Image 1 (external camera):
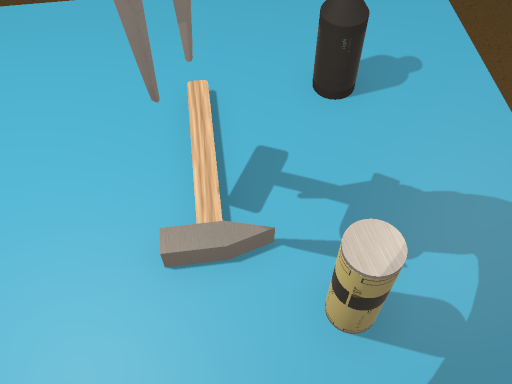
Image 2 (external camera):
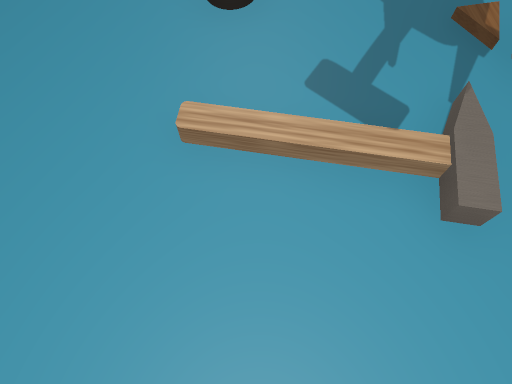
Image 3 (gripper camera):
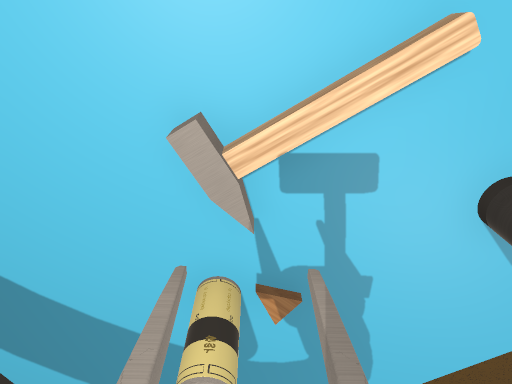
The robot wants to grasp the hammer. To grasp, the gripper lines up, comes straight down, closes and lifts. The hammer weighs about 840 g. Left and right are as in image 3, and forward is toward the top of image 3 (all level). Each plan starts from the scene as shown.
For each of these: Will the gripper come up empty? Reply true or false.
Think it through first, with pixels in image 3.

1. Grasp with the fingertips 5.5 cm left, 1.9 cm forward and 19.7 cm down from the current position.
Open fingertips: [162, 115] and [217, 117]
Their height above the table: 1.3 cm
Way in: clear.
The fingers overlap it by 1.8 cm from their tips.
They meet a corner or a slope.
That's too steep for friction to hold.
Answer: true

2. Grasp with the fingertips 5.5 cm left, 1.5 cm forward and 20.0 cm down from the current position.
Open fingertips: [163, 119] and [217, 121]
Their height above the table: 1.1 cm
Way in: clear.
The fingers overlap it by 2.1 cm from their tips.
They meet a corner or a slope.
That's too steep for friction to hold.
Answer: true
